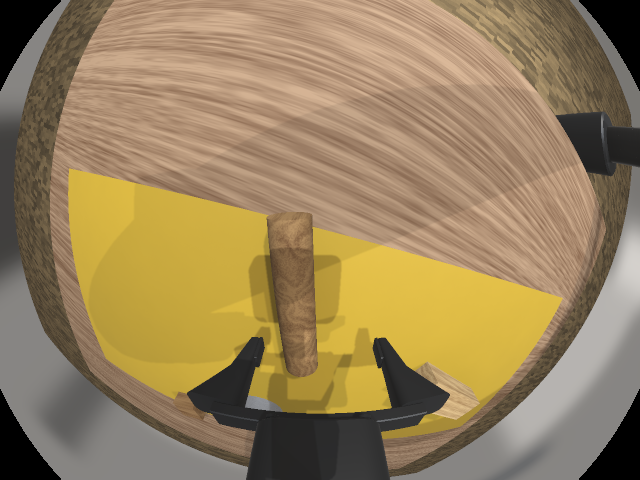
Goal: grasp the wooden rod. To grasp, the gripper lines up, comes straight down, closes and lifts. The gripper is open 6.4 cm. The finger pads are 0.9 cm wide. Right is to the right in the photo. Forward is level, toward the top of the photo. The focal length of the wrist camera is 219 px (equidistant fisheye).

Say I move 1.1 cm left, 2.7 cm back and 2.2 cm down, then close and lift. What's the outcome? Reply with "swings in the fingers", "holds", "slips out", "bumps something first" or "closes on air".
holds
